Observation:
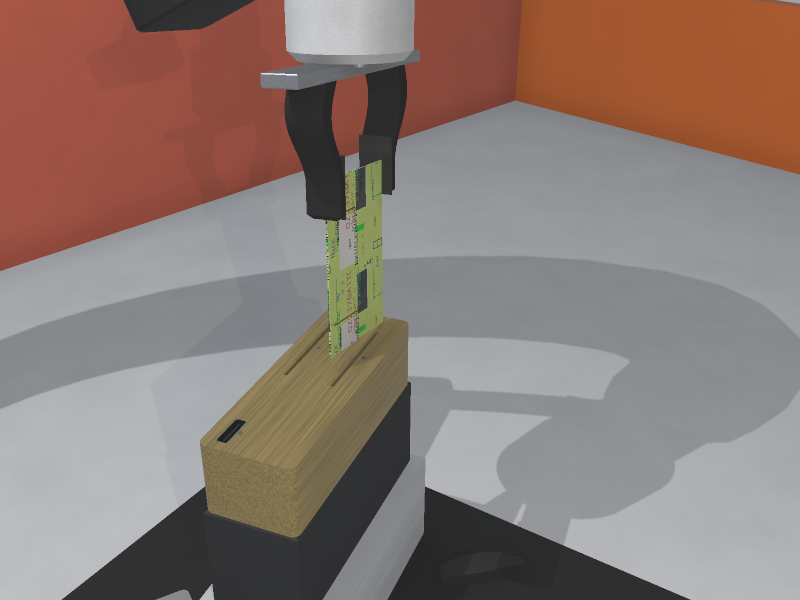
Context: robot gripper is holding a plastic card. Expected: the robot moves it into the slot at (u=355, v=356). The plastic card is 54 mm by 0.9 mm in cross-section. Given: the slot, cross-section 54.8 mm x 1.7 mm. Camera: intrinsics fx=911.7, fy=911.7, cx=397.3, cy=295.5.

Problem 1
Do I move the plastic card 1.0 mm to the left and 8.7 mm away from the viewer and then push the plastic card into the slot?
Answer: No. That move goes the wrong way. Swing the plastic card's tail end 9° toward the viewer, pivoting on its tip. Roll it 4° anticlockwise, as seen from its tail end. Shift the plastic card 1.0 mm to the left and 8.7 mm toward the viewer. Then guide it straight in.
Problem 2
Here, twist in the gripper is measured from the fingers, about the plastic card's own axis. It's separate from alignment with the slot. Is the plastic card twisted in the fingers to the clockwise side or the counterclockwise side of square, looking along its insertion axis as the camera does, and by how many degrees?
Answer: the clockwise side, 4 degrees
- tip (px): [357, 339]
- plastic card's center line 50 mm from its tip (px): [355, 243]
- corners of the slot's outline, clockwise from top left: [375, 330], [378, 331], [333, 384], [330, 384]
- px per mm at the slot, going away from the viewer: 1.1
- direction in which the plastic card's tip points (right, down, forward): [0.00, 0.94, 0.33]
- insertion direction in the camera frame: [-0.01, 0.88, 0.48]
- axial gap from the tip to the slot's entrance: 4.6 mm
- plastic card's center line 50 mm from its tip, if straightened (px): [356, 249]
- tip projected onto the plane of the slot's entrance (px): [357, 347]
